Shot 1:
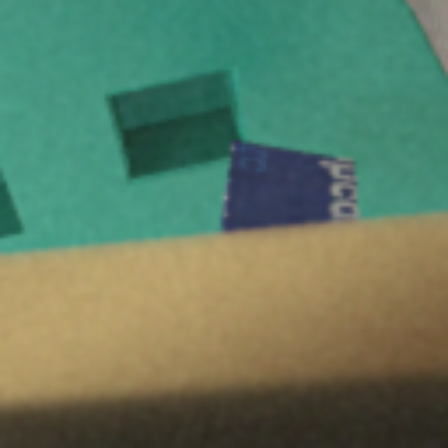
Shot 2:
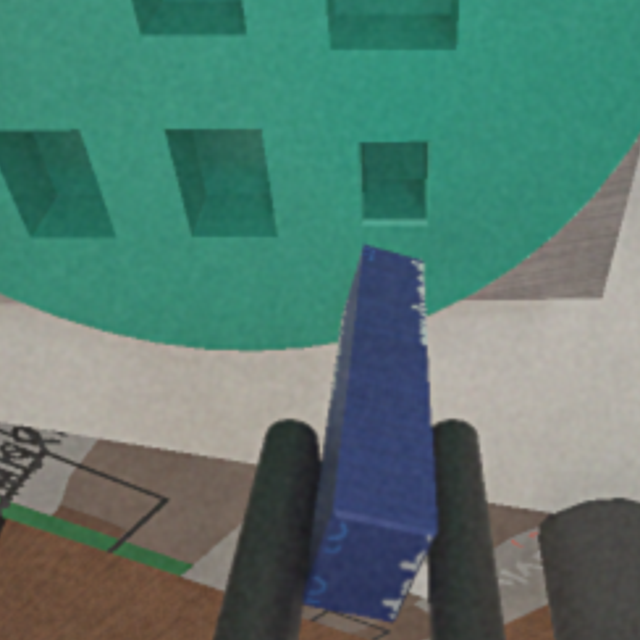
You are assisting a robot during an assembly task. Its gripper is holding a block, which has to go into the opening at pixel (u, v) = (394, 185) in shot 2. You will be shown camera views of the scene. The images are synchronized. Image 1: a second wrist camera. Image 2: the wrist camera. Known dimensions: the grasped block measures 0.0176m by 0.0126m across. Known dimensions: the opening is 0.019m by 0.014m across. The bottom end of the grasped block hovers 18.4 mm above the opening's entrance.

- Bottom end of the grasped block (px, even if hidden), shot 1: (286, 187)
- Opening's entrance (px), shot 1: (180, 128)
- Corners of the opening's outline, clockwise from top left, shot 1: (110, 98), (232, 71), (246, 156), (132, 181)
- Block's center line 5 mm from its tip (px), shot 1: (285, 206)
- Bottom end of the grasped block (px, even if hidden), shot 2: (381, 287)
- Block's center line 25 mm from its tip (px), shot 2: (377, 353)
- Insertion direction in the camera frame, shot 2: [-0.01, -0.70, 0.72]
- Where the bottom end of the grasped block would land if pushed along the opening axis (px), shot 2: (382, 235)
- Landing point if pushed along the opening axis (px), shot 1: (265, 127)
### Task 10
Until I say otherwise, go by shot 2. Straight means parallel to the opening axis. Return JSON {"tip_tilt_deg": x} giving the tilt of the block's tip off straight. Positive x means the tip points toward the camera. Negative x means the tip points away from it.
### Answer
{"tip_tilt_deg": -12}
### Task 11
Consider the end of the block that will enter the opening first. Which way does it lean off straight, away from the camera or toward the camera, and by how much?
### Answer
Away from the camera, 12°
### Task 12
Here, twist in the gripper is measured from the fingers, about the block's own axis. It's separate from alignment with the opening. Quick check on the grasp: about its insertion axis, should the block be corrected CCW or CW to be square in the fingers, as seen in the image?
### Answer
CCW
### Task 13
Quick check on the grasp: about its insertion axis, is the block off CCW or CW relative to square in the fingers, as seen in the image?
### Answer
CW
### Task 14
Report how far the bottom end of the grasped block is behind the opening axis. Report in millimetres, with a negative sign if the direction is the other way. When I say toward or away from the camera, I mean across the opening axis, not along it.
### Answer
13.3
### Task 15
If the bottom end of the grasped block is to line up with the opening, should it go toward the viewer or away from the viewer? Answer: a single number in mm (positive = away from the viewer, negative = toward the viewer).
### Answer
-13.3
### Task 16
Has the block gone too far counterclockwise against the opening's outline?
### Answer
No
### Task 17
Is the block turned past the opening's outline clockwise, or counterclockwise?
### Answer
clockwise
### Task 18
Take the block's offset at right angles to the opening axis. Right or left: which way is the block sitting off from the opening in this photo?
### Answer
left
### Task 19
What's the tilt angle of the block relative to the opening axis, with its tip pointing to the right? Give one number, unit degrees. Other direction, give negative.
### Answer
1
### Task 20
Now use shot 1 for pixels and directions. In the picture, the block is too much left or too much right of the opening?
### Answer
Too much right
